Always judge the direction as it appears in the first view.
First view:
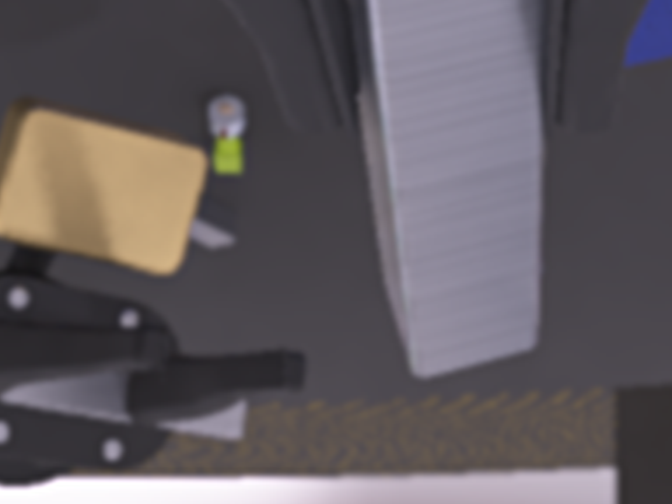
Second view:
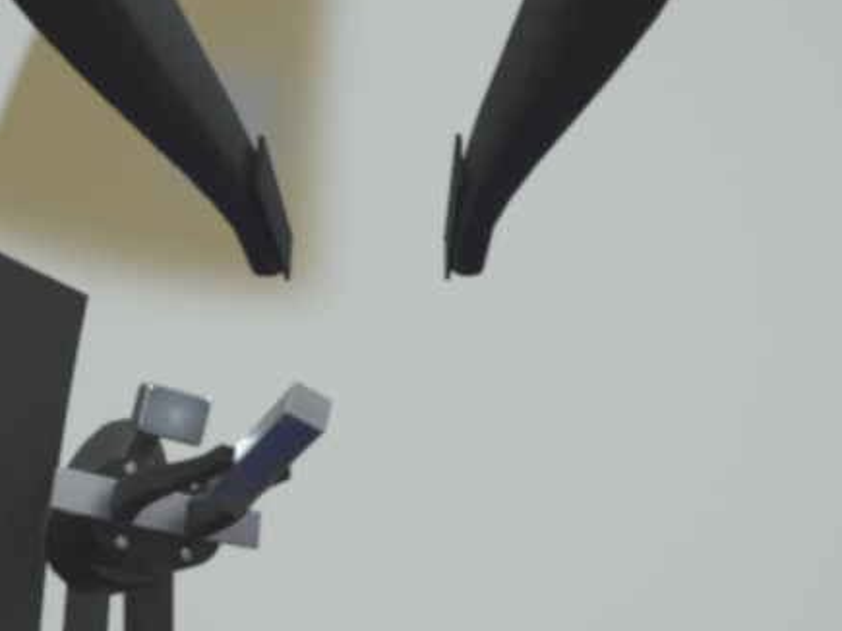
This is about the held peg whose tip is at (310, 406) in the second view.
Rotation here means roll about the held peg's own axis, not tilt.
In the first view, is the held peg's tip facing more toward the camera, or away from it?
away
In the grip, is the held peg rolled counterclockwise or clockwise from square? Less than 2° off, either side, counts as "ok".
counterclockwise
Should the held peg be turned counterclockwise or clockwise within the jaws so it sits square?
clockwise
